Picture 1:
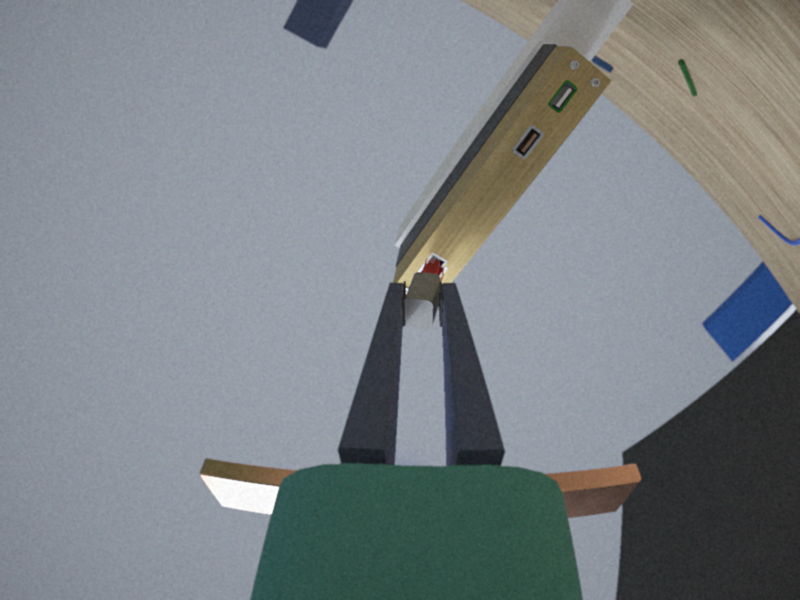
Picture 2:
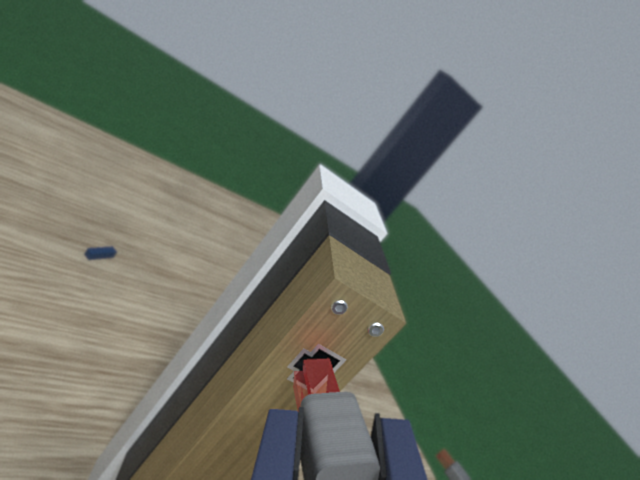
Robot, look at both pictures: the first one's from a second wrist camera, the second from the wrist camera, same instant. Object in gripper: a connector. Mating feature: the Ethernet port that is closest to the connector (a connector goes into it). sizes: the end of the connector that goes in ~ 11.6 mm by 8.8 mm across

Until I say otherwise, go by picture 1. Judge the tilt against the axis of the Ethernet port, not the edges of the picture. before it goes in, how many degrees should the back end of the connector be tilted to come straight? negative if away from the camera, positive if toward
+4°
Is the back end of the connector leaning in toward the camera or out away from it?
away
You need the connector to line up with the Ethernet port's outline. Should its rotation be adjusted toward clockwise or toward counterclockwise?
It should be adjusted toward clockwise.
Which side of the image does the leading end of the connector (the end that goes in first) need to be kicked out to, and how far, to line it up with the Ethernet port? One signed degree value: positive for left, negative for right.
8°
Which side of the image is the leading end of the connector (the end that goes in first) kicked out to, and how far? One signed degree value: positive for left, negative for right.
-8°
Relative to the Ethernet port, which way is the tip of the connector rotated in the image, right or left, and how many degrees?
Right, 8 degrees
